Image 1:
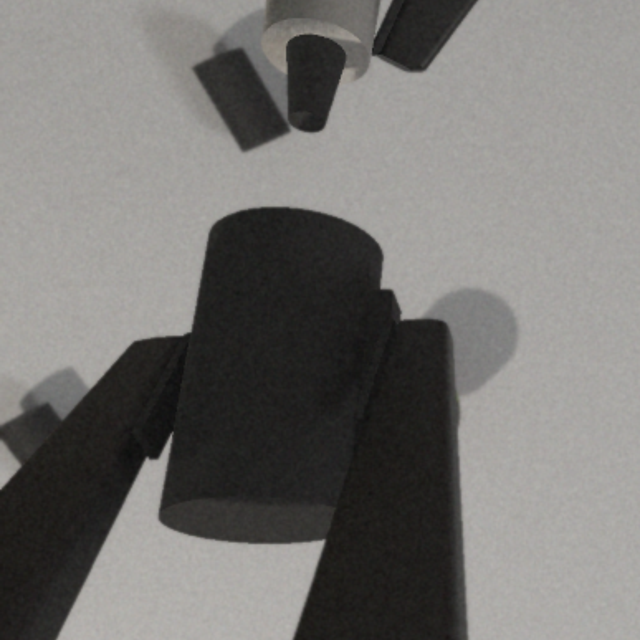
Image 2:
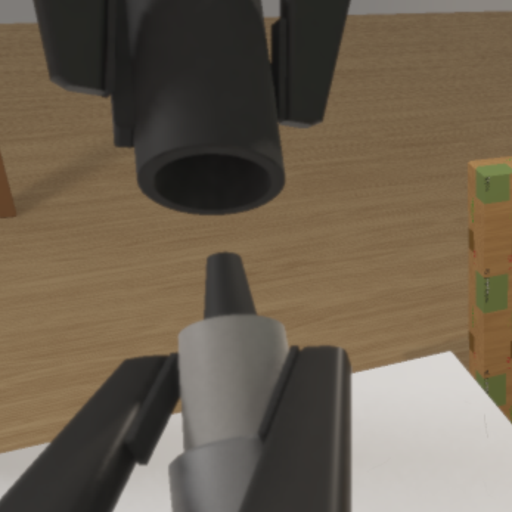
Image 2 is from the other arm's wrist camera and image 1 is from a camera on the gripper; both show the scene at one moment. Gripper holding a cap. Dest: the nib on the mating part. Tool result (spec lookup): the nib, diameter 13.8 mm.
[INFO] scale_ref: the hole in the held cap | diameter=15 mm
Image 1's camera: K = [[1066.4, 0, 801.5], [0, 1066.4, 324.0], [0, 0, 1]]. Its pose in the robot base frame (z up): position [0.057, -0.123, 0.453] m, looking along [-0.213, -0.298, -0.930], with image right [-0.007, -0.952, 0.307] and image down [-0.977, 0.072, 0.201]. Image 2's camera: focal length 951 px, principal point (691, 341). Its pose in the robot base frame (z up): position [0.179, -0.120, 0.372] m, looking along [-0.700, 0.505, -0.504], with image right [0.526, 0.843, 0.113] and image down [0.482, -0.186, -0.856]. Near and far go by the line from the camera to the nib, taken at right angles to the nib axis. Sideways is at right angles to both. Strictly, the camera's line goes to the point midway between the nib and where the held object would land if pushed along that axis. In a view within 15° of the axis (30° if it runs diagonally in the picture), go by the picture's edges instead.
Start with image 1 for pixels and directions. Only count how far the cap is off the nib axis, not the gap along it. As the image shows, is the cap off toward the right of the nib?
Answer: Yes

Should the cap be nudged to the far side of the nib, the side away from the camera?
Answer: No

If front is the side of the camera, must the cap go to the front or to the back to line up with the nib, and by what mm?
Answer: To the front, 5.1 mm.

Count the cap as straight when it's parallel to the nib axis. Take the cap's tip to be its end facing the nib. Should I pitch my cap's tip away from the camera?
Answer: Yes.

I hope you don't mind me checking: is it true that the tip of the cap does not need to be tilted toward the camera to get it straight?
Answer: Yes
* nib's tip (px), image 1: (306, 122)
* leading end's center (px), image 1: (298, 246)
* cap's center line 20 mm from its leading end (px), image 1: (276, 405)
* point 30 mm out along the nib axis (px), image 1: (274, 347)
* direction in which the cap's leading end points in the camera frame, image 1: [-0.08, -0.90, 0.42]
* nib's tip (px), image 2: (223, 258)
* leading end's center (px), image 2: (214, 183)
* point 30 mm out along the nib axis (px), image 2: (201, 66)
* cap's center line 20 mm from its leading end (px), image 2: (201, 65)
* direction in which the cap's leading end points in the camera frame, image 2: [0.25, 0.92, -0.31]
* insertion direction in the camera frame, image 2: [0.25, 0.93, -0.28]
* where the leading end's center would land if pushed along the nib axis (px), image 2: (224, 275)
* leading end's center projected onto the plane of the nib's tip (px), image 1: (312, 148)

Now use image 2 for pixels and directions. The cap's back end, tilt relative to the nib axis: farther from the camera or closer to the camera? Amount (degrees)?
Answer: 2° farther

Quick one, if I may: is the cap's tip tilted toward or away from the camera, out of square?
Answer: Toward
